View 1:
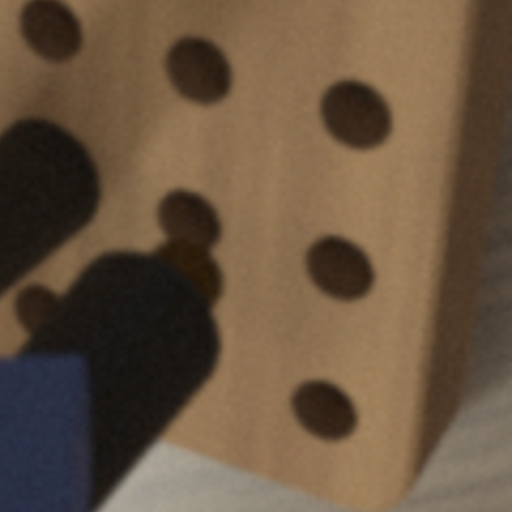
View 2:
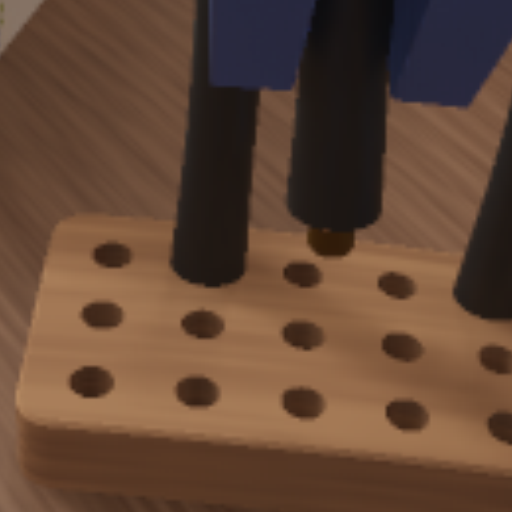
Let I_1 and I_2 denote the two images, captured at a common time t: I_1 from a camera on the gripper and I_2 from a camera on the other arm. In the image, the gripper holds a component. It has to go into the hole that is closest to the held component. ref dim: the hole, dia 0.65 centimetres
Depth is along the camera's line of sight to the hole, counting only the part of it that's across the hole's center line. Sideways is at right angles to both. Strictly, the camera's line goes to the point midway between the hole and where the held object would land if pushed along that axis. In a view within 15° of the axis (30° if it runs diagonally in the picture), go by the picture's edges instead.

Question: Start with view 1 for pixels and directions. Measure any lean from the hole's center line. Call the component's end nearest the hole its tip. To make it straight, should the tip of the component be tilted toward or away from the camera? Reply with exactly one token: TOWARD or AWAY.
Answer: AWAY
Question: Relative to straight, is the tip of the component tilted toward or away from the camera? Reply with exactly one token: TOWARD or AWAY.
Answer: TOWARD
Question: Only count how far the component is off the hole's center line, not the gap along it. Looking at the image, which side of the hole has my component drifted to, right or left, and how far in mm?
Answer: Left, 1.4 mm
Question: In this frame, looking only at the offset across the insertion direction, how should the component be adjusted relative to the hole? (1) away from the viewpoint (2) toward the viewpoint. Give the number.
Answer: 2
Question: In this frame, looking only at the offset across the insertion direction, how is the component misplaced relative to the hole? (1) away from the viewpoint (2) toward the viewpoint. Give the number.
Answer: 1
